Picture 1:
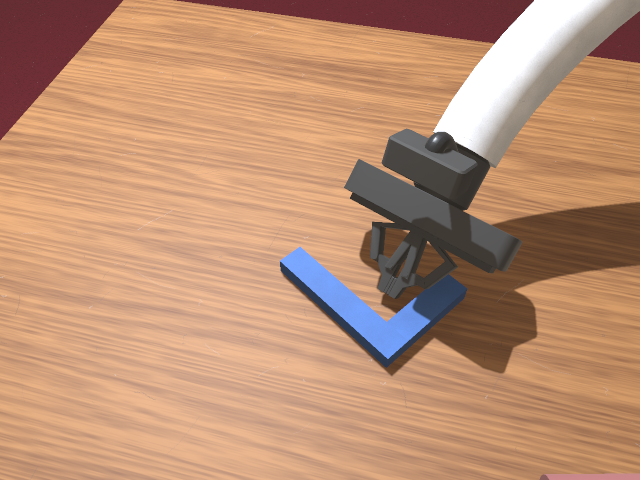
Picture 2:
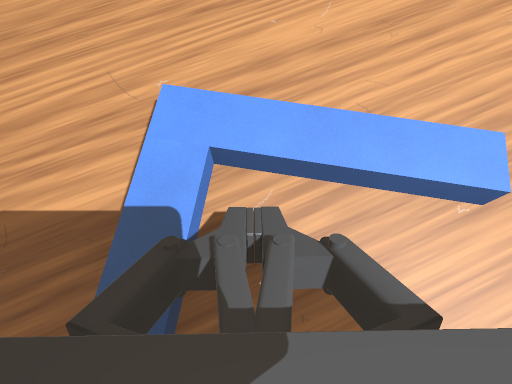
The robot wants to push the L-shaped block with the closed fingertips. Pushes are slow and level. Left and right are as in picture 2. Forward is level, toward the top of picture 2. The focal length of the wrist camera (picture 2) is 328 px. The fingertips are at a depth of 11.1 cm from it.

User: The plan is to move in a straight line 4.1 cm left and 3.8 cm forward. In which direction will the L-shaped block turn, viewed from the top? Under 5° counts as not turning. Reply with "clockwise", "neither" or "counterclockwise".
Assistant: clockwise
